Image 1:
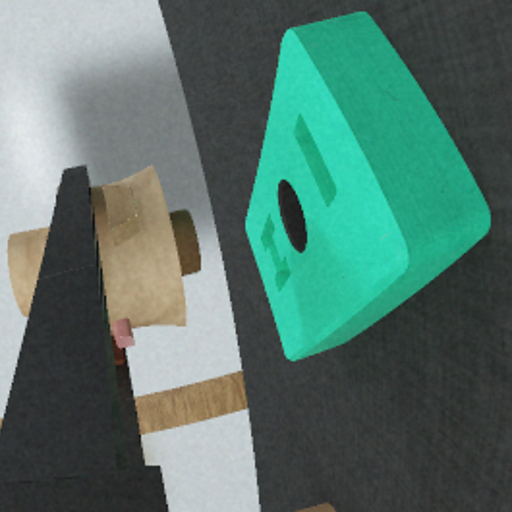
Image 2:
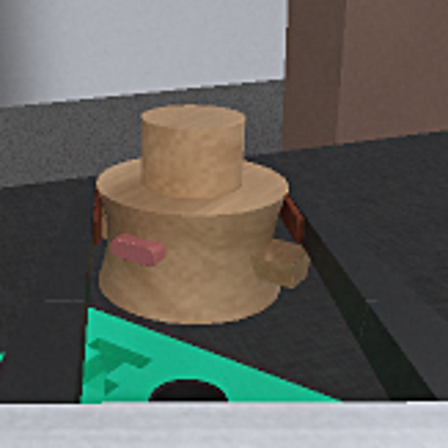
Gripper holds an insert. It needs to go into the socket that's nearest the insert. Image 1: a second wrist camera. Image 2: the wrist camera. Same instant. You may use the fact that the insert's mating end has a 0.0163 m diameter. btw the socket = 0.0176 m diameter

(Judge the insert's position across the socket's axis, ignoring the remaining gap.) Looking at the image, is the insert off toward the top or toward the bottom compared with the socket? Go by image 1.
It's off toward the top of the image.
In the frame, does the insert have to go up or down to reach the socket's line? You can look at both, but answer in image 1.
It has to go down in the frame.
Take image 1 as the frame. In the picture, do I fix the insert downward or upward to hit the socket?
Fix it downward in the picture.
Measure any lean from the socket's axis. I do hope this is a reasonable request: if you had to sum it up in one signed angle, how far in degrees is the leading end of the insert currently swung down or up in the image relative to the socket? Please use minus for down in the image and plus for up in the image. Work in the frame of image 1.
-2°
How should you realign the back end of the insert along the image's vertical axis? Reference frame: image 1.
Tilt it down
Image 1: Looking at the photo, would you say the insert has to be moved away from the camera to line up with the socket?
No
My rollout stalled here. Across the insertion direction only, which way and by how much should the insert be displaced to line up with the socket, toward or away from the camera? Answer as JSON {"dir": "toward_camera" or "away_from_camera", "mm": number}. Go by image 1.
{"dir": "toward_camera", "mm": 1.7}
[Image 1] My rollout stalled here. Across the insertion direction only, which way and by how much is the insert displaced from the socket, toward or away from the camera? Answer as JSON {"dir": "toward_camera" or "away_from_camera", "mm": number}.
{"dir": "away_from_camera", "mm": 1.7}
